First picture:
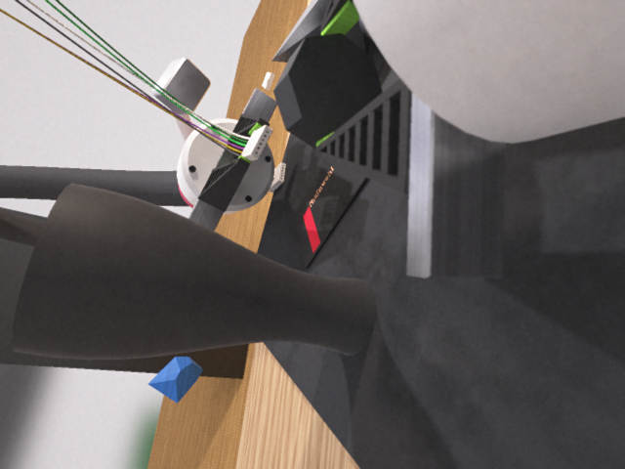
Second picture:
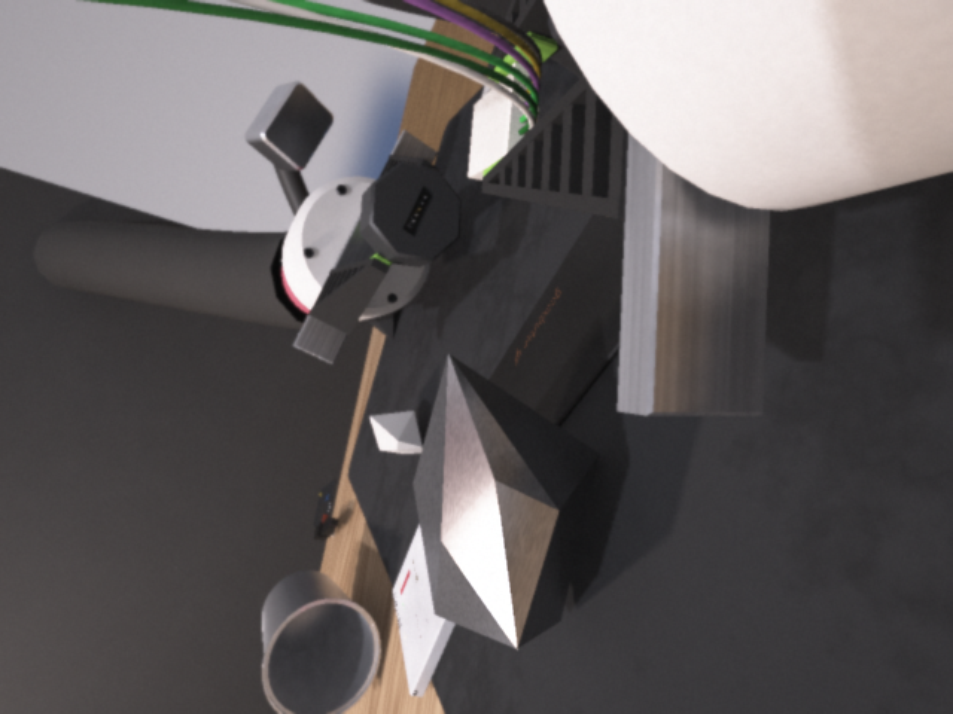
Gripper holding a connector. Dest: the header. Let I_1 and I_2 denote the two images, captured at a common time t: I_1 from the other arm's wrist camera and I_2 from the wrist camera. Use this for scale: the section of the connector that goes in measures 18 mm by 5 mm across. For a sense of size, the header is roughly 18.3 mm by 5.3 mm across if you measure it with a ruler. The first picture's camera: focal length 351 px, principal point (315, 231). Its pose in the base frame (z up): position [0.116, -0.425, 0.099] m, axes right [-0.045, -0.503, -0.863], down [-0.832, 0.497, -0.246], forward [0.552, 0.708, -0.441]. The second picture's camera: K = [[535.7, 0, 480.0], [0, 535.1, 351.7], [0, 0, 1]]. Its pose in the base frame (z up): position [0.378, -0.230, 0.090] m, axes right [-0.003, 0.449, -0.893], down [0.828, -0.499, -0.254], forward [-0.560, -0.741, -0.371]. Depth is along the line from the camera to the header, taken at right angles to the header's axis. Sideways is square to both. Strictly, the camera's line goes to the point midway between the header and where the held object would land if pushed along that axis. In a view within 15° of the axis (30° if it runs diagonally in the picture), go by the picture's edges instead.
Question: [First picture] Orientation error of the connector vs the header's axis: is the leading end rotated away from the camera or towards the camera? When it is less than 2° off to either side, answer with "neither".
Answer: towards
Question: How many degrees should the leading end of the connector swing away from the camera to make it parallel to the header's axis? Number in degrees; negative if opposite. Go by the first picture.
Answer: 5
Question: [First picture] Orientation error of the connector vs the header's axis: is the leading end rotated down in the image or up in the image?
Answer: down
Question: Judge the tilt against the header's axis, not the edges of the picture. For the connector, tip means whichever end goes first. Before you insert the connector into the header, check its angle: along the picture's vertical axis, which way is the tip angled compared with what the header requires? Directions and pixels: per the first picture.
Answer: Down
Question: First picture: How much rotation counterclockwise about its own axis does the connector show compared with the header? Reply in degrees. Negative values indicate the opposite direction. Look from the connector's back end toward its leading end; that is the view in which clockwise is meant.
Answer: 23
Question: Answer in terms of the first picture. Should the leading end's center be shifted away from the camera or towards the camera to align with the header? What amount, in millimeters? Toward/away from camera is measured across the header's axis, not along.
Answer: away, 3.4 mm
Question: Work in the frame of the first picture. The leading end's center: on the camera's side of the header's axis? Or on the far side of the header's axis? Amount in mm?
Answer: camera's side, 3.4 mm
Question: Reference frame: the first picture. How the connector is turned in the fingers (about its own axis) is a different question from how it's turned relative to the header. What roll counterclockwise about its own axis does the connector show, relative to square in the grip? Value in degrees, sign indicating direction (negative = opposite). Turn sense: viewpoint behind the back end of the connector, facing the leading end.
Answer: 0
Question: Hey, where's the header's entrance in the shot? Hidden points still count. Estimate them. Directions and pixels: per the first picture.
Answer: (319, 104)
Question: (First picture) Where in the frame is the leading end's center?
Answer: (261, 142)
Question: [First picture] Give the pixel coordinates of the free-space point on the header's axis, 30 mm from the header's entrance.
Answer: (291, 126)
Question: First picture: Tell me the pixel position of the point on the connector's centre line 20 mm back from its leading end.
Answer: (252, 146)
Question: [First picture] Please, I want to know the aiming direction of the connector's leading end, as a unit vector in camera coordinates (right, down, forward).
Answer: [0.41, 0.10, -0.91]
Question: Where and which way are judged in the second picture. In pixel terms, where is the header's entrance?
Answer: (419, 211)
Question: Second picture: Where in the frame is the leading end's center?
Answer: (480, 142)
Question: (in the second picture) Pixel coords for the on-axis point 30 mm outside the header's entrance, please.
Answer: (450, 187)
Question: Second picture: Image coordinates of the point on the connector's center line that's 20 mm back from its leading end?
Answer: (514, 119)
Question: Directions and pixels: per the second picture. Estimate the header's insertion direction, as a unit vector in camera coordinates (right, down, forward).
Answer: [-0.42, 0.00, 0.91]
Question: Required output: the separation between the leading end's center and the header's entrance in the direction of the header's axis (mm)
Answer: 60.6 mm
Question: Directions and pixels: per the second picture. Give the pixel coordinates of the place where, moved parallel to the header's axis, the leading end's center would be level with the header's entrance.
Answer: (407, 203)
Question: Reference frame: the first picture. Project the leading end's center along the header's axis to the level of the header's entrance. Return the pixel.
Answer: (308, 101)
